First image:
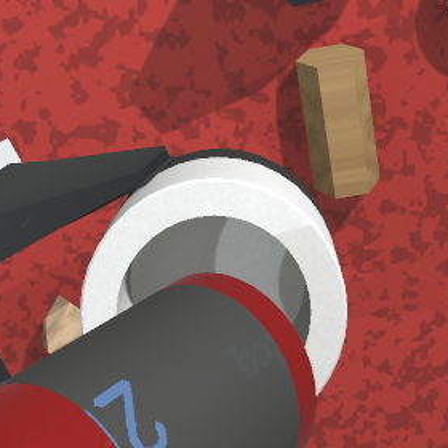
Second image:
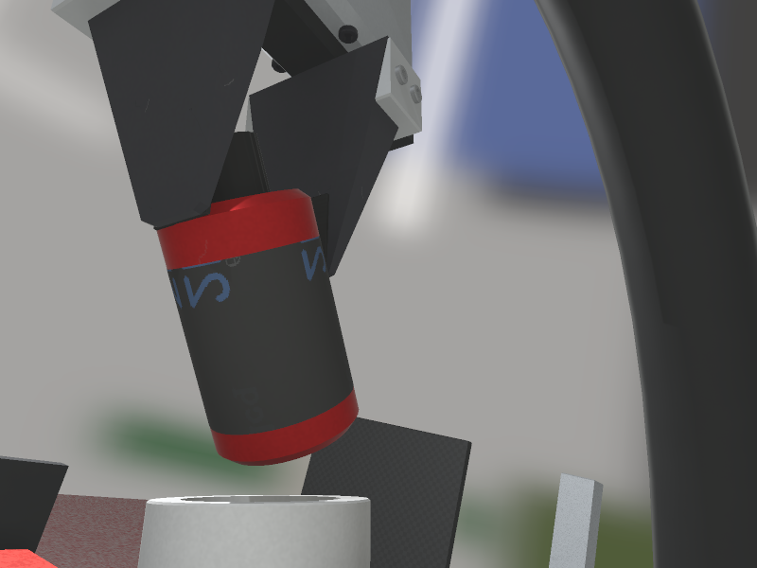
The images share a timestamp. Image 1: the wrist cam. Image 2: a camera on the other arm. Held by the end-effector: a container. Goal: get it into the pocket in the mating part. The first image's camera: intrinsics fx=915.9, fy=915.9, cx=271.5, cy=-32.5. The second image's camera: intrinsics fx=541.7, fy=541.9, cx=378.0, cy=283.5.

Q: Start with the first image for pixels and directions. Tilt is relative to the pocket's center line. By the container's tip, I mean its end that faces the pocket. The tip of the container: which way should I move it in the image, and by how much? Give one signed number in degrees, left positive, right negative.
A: 30°

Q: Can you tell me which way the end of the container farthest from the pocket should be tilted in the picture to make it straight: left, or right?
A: Right

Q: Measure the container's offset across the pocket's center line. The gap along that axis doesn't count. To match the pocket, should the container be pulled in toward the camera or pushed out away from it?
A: Pulled in

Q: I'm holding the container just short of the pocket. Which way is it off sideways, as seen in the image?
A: Right.

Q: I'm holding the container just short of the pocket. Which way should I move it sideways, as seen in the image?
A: Left.

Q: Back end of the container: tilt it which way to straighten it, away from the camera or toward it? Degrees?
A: Toward the camera, 6°

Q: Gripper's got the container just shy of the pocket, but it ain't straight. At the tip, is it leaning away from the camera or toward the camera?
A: Toward

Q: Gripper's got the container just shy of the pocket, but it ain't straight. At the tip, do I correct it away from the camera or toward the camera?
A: Away
